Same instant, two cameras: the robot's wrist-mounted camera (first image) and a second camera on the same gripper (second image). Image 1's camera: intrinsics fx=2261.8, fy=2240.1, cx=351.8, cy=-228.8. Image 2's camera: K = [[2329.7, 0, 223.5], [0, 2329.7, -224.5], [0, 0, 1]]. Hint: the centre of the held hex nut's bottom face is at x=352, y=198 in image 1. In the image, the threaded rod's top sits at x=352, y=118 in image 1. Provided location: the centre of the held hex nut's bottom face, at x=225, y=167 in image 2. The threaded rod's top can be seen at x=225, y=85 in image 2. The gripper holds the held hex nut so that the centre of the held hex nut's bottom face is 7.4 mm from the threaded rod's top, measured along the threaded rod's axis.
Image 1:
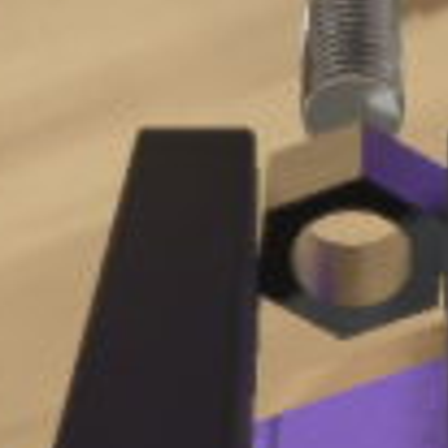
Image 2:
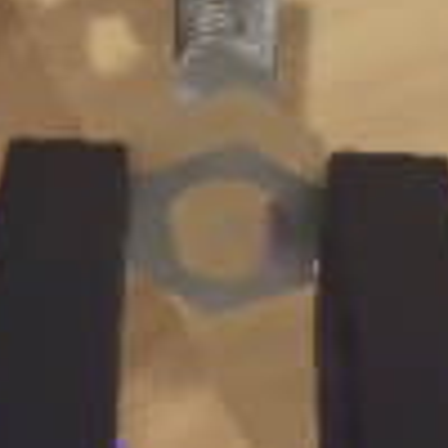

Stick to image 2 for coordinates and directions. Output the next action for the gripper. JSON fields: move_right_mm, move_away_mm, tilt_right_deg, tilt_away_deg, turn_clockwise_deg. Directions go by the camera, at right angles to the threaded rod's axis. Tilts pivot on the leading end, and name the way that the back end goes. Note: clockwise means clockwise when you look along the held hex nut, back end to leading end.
{"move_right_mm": 0.0, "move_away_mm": 0.0, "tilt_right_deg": 0, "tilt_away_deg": 0, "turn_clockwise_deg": 0}
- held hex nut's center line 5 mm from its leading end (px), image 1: x=352, y=258
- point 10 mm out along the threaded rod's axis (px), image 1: x=352, y=229
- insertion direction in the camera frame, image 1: [0.00, -0.46, 0.89]
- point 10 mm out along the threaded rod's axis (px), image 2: x=225, y=199
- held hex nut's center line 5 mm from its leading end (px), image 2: x=225, y=228
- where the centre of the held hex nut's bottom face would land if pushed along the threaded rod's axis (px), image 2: x=225, y=85
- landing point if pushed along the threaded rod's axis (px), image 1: x=352, y=118
